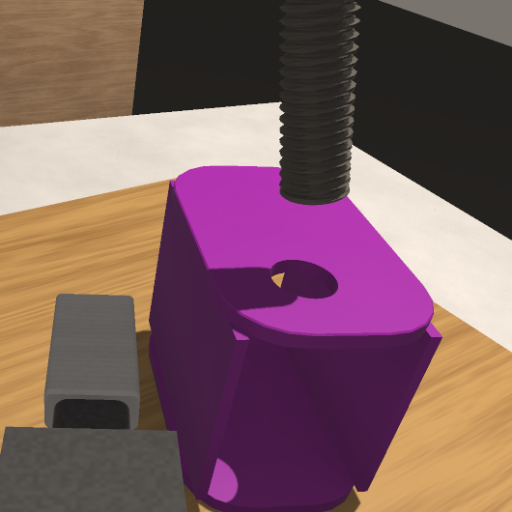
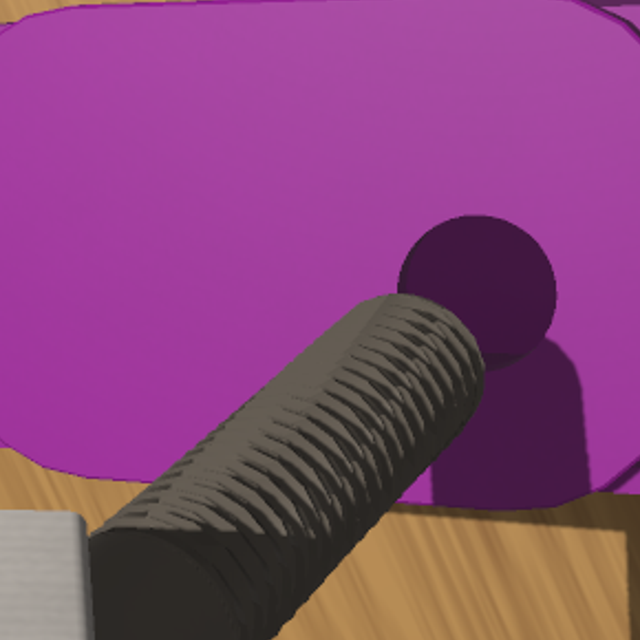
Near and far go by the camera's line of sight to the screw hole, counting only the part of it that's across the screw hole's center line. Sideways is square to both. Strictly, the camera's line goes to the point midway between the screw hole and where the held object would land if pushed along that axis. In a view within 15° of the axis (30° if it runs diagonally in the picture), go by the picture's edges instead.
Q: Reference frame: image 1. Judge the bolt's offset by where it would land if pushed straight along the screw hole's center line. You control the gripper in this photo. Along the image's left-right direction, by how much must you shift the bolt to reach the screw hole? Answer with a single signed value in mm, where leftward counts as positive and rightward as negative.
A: -3.5 mm
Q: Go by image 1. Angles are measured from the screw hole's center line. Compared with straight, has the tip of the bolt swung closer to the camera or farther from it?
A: closer
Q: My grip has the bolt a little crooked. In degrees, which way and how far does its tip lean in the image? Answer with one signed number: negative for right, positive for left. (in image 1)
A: -13.3°
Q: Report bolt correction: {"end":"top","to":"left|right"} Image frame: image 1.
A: {"end":"top","to":"right"}
